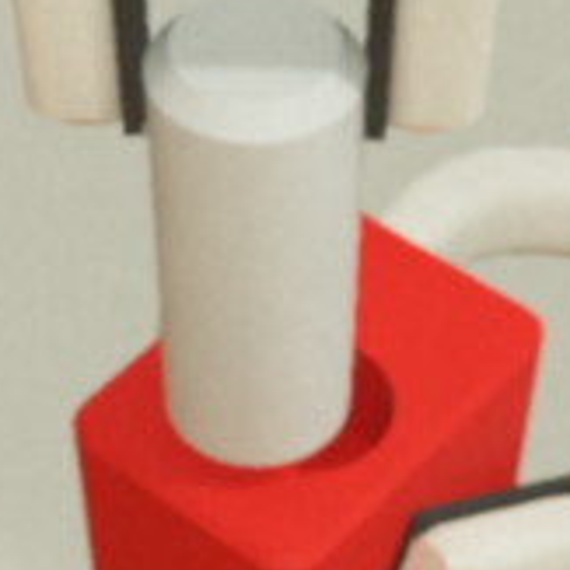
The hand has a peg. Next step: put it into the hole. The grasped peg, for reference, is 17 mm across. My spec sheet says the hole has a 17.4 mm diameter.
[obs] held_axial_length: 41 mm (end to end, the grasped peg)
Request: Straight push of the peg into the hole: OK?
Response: No. Move the peg 4 mm to the right and 2 mm away from the viewer. Then guide it straight in.
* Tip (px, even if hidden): (257, 409)
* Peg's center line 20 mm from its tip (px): (256, 250)
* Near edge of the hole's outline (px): (304, 473)
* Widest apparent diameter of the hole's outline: 182 px
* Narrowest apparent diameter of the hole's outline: 138 px
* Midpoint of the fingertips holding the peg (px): (256, 98)
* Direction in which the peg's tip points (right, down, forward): [-0.01, 0.52, 0.85]
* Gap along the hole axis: 2 mm
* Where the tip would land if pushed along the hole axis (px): (257, 420)
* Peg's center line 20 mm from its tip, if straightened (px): (256, 250)
